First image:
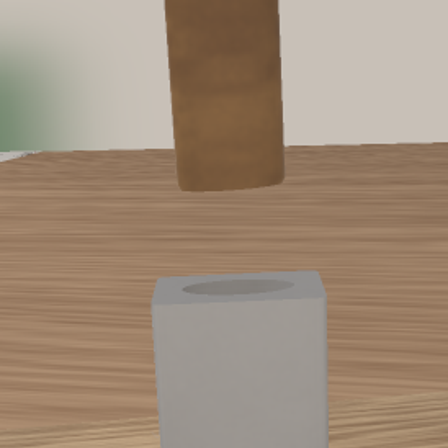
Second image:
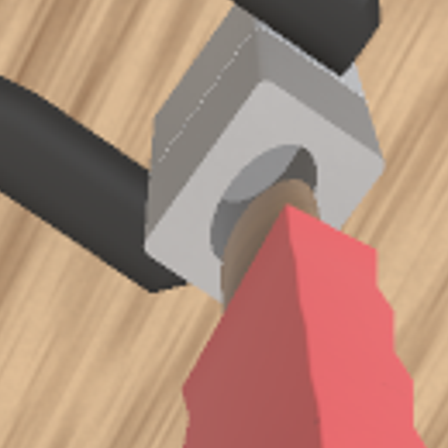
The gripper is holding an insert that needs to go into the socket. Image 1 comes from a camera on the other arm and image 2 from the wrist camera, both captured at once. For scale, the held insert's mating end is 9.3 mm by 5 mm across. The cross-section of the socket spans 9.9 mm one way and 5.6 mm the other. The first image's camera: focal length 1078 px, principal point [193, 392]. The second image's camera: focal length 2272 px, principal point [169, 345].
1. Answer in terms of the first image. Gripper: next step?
Roll the insert 6.8° clockwise, as seen from its back end. Then slide it straight in.
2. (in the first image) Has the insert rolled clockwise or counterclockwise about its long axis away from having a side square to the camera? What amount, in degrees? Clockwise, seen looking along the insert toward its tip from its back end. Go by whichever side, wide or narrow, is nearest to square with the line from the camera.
Counterclockwise, 6.6°
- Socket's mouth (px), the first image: [237, 286]
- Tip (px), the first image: [231, 186]
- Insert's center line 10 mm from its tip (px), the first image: [225, 64]
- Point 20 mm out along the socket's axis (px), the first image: [228, 49]
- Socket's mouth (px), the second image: [263, 206]
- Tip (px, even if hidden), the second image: [268, 241]
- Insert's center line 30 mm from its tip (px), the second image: [288, 402]
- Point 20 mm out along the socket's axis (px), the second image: [272, 298]
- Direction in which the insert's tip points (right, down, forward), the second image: [0.01, -0.32, 0.95]
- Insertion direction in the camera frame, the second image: [0.01, -0.34, 0.94]
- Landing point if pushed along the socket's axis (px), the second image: [265, 204]
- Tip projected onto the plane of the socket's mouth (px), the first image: [235, 287]
